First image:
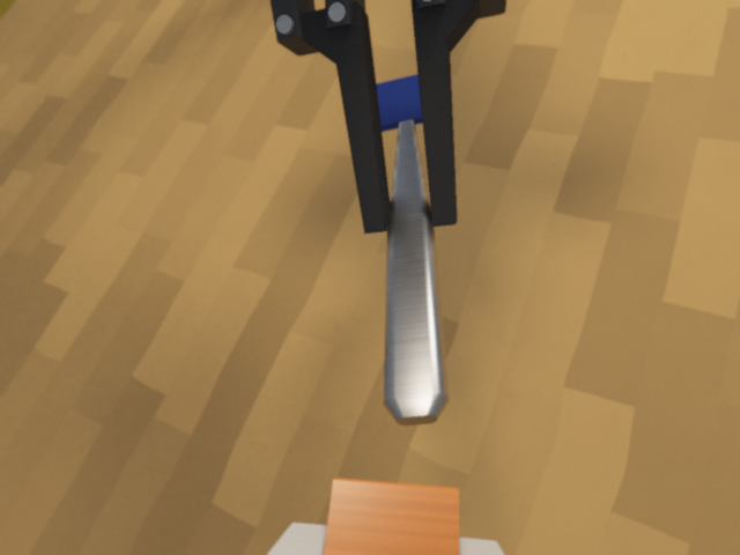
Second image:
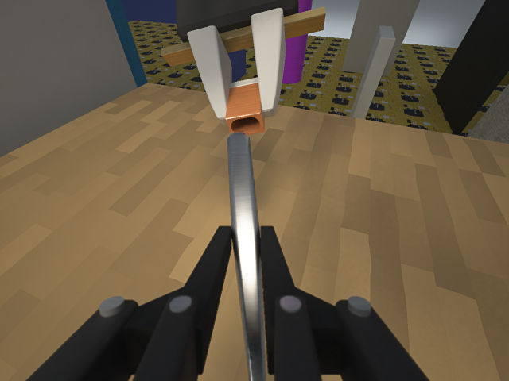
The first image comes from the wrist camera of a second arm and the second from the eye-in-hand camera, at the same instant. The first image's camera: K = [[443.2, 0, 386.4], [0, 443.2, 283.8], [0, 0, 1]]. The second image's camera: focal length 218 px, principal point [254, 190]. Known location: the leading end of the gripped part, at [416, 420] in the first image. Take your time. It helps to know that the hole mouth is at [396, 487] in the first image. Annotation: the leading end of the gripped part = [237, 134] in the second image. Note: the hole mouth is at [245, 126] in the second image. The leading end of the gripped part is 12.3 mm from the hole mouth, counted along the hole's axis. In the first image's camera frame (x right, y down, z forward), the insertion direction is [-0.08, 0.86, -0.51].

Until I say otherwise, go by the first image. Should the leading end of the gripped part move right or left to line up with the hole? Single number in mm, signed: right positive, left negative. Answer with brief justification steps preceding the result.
Leading end at [416, 420], hole at [396, 487]
Gap along the axis ≈ 12.3 mm
Pushed straight in, it lands at [413, 486]
Its miss has a component of 17.6 px right
Scale that way ≈ 5.22 px/mm
Offset = 17.6 / 5.22 = 3.4 mm
Final answer: -3.4
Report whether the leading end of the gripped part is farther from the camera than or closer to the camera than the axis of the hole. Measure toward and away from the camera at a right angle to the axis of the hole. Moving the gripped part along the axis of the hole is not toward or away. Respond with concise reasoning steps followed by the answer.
The first image: leading end at [416, 420], hole at [396, 487]
The second image: leading end at [237, 134], hole at [245, 126]
Let g be the gap along the axis, d the offset away from the first image's camera, and s the offset to the right in the first image
s ≈ 3.4 mm
In the first image it looks 12.6 mm out along the axis: 0.99 g - 0.11 d = 12.6
In the second image it looks 5.4 mm out along the axis: 0.61 g + 0.76 d + 0.23 s = 5.4
Solving: g = 12.3 mm, d = -3.8 mm
Final answer: Closer
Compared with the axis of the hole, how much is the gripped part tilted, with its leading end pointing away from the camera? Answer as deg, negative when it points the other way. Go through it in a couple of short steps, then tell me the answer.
Leading end at [416, 420]
50 mm back along its center line: [411, 249]
If it were straight, that would be at [425, 225]
The difference has a component of 21.9 px farther from the camera
At about 2.25 px/mm, that's 21.9 / 2.25 = 9.7 mm
Its rear end leans asin(9.7 / 50) = 11° that way, so its leading end points closer to the camera
Final answer: -11
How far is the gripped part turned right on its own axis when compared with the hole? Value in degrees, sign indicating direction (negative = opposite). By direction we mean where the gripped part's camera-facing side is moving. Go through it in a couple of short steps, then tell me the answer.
Across its leading end, its midline runs from [396, 422] to [437, 418]
Matched to the hole, that would run from [396, 420] to [437, 420]
So it's rolled about 12° left
Final answer: -12
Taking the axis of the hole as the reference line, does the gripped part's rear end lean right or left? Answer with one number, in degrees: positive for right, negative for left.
-4
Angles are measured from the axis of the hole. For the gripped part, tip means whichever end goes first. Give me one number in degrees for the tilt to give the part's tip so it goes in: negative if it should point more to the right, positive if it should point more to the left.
+4°
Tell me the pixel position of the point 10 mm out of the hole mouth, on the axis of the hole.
[399, 435]
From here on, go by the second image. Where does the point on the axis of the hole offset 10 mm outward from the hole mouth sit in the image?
[245, 136]
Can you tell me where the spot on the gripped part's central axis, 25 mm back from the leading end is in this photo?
[240, 170]
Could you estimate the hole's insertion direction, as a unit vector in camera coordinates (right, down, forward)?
[0.01, -0.81, 0.59]
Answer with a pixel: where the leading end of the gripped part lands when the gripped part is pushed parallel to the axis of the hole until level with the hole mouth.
[239, 121]
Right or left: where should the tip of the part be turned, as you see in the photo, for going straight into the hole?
right
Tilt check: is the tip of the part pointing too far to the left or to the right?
left
